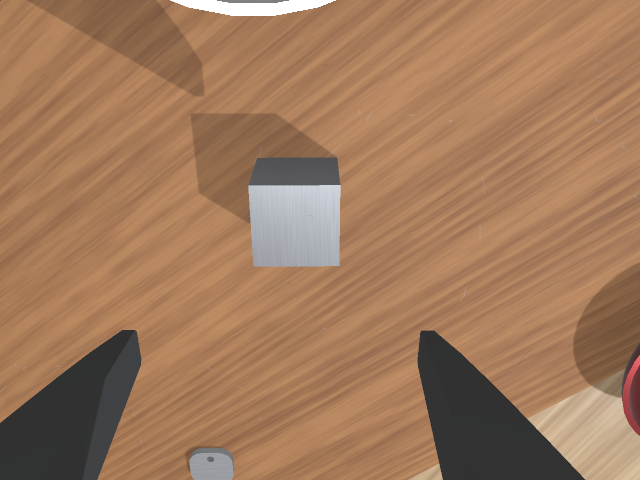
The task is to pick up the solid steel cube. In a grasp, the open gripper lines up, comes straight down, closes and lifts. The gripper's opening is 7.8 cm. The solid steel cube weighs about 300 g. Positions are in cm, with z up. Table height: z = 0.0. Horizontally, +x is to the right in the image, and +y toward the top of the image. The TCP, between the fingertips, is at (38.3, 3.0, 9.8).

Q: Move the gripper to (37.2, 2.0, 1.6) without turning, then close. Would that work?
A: Yes

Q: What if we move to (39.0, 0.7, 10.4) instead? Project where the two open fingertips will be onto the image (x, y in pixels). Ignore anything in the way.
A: (168, 421) and (439, 421)

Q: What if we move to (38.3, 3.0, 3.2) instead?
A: (188, 241) and (390, 241)

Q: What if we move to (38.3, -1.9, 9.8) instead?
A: (160, 469) and (407, 469)

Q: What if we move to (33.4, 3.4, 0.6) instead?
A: (84, 205) and (267, 206)

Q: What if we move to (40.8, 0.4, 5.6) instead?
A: (249, 332) and (461, 333)

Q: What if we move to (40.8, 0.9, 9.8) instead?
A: (232, 401) and (496, 401)

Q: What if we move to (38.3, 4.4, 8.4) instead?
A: (146, 275) and (414, 276)

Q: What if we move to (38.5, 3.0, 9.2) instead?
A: (153, 331) and (422, 332)
